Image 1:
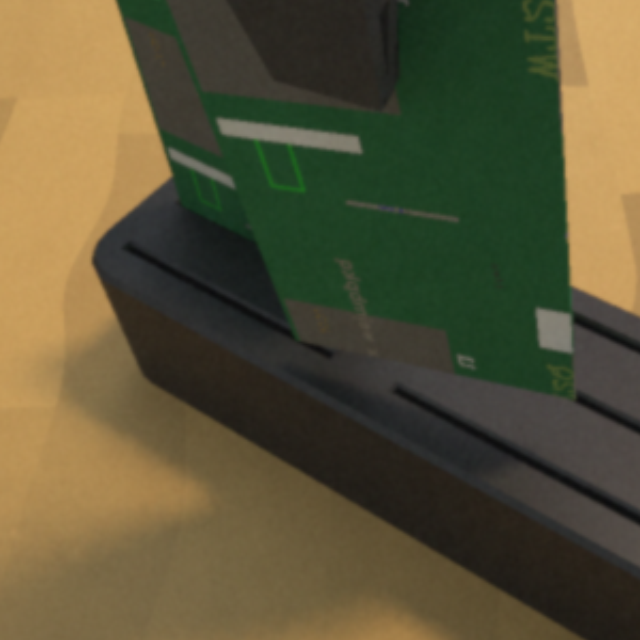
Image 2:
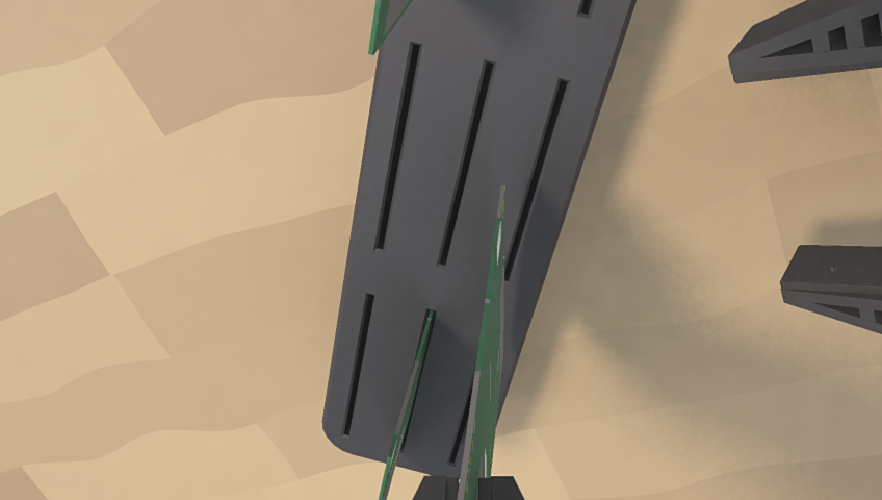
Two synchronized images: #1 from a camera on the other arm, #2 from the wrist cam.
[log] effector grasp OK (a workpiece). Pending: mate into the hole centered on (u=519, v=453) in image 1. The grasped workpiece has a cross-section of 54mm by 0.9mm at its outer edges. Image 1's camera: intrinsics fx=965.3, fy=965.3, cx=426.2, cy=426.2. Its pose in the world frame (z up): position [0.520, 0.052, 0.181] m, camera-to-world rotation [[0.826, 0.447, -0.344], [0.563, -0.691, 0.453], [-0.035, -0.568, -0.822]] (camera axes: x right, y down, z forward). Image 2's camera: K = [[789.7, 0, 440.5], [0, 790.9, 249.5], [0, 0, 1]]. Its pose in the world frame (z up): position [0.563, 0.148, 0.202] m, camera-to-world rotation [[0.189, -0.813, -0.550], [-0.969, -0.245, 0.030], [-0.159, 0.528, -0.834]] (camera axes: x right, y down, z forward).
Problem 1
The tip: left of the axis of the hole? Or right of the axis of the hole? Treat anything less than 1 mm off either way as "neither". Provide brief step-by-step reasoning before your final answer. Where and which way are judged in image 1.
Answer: Tip at [429, 367], hole at [519, 453]
Gap along the axis ≈ 9.3 mm
Pushed straight in, it lands at [430, 398]
Its miss has a component of 88.9 px left
Scale that way ≈ 5.49 px/mm
Offset = 88.9 / 5.49 = 16.2 mm
Answer: left

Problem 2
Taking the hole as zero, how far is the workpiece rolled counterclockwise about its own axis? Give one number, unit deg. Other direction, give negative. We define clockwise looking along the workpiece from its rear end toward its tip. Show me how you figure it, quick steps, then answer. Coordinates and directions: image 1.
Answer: Across its tip, its midline runs from [303, 340] to [567, 397]
Matched to the hole, that would run from [319, 319] to [554, 421]
So it's rolled about 12° counterclockwise
Answer: 12

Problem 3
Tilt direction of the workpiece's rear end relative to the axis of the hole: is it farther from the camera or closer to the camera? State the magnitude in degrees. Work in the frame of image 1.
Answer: farther, 1 deg

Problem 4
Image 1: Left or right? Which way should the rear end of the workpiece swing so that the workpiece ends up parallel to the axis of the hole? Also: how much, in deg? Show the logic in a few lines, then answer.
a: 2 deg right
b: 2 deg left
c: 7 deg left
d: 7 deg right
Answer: Tip at [429, 367]
50 mm back along its center line: [373, 136]
If it were straight, that would be at [417, 139]
The difference has a component of 43.8 px left
At about 7.31 px/mm, that's 43.8 / 7.31 = 6.0 mm
Its rear end leans asin(6.0 / 50) = 7° that way, so its tip points right
Answer: d

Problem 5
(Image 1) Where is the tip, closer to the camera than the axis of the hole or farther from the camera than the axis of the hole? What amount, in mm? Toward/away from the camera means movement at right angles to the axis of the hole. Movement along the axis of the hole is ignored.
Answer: farther, 12.0 mm

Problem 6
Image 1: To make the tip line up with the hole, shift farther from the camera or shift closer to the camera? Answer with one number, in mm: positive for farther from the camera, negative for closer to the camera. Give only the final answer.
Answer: -12.0
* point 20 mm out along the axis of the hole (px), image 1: [524, 386]
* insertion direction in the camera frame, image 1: [0.04, 0.57, 0.82]
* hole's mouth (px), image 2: [532, 190]
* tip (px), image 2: [502, 278]
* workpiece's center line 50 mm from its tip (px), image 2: [482, 450]
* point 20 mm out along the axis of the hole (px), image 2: [526, 233]
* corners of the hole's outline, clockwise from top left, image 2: [559, 84], [567, 86], [508, 280], [502, 279]
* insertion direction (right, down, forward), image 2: [0.16, -0.53, 0.83]
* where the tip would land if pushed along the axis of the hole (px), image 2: [505, 257]

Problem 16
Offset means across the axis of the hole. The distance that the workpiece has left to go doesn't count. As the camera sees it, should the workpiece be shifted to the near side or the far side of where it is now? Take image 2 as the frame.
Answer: the near side

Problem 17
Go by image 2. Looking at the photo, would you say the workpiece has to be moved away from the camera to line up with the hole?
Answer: No

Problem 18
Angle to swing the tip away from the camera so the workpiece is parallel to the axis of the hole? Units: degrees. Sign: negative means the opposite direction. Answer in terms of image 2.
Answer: 7
